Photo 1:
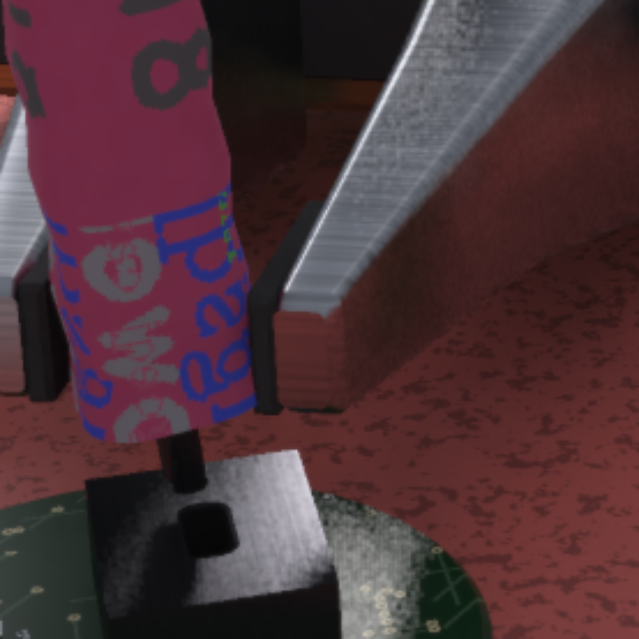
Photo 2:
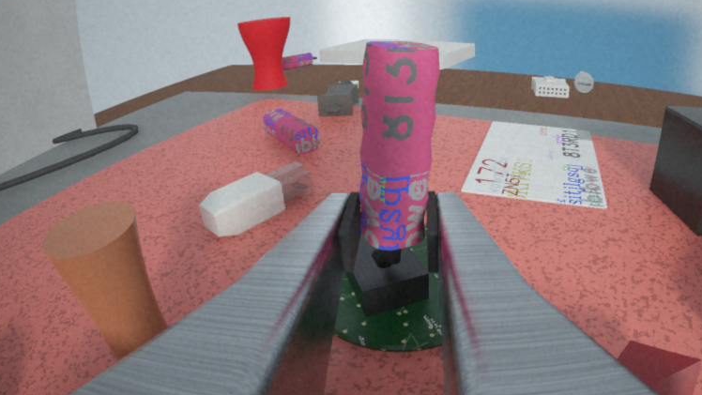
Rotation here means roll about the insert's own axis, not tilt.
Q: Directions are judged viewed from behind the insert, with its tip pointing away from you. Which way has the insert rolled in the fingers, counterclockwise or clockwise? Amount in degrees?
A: 30° counterclockwise

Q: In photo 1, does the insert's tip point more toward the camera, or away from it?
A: Away

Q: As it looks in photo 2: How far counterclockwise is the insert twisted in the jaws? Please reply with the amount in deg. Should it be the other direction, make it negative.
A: 30
